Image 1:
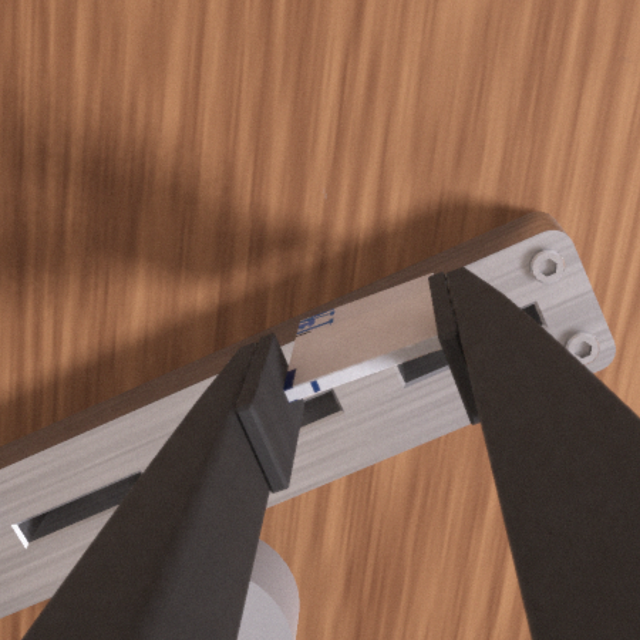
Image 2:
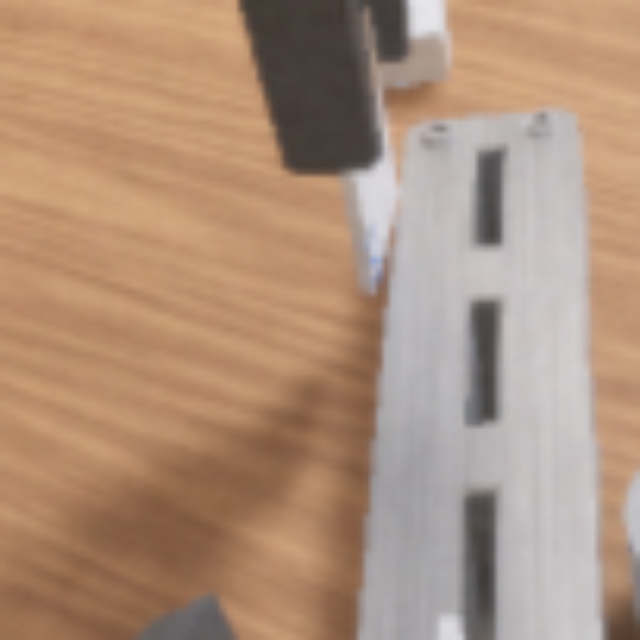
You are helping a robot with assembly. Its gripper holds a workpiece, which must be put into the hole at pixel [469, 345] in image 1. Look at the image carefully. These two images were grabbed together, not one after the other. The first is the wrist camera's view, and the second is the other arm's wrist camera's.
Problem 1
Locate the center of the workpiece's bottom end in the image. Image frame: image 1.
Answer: (368, 302)

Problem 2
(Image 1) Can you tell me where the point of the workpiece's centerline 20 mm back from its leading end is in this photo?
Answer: (366, 340)

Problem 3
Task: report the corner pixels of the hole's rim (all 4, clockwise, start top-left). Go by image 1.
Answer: (395, 364), (534, 304), (543, 325), (405, 384)

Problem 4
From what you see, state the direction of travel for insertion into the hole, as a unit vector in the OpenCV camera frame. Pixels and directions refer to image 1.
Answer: [0.02, -0.28, 0.96]

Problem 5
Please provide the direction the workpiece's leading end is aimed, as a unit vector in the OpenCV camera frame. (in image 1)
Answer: [0.02, -0.28, 0.96]

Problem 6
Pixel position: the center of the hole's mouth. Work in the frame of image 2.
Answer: (487, 195)

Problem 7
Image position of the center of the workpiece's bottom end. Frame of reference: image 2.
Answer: (380, 241)

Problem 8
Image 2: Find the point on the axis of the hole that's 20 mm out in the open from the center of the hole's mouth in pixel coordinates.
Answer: (472, 76)

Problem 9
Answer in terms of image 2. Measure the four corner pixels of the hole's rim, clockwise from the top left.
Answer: (476, 149), (503, 147), (500, 244), (471, 247)

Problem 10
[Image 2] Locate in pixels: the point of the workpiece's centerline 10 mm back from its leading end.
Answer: (369, 181)

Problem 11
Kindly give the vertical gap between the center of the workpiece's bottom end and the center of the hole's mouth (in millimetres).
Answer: 2.0

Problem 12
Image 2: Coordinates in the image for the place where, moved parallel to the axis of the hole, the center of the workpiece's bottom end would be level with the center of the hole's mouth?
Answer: (382, 252)

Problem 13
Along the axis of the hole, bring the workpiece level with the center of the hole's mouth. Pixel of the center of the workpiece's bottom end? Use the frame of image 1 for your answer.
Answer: (368, 298)

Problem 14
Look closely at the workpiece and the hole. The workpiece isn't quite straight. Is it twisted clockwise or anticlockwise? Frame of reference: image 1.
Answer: clockwise

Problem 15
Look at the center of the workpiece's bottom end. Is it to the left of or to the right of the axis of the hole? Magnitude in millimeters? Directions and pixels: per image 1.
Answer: 16.3 mm left

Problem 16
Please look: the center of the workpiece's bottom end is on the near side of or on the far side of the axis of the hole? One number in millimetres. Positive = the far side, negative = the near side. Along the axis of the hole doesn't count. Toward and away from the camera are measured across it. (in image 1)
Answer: -10.5

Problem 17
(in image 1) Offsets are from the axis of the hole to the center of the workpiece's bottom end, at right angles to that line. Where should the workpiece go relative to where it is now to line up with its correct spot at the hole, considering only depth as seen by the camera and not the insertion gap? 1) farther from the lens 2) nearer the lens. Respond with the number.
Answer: 1
